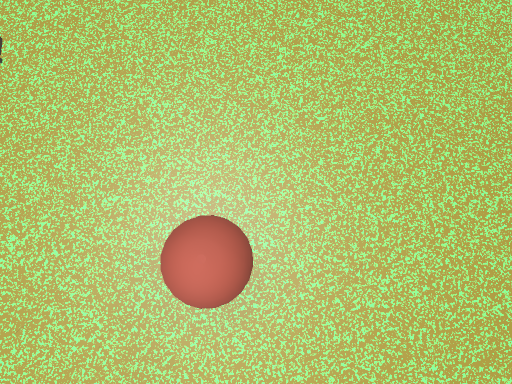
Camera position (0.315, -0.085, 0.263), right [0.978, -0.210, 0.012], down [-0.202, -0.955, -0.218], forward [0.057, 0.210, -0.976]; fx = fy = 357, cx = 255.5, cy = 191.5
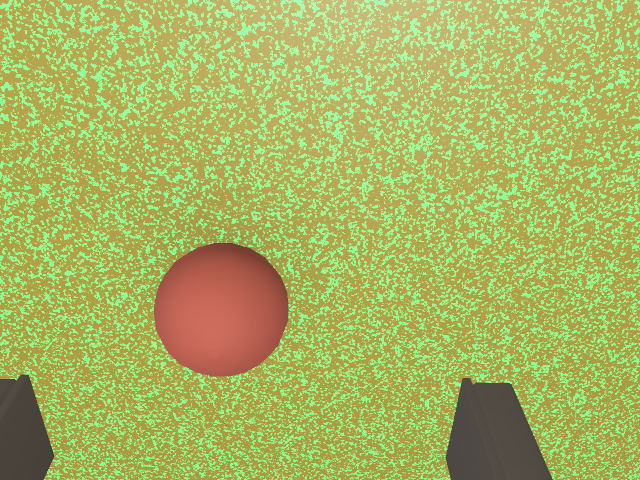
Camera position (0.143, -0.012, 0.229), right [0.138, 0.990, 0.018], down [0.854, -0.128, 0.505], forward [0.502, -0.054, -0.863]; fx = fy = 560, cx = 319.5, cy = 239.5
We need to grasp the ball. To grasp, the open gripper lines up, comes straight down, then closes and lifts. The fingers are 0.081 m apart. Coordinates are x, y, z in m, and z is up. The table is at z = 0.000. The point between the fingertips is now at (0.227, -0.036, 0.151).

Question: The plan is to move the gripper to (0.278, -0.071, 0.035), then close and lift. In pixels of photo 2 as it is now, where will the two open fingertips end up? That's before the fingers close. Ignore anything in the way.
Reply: (121, 295) and (312, 298)

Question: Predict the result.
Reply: It's held firmly, and lifts cleanly.
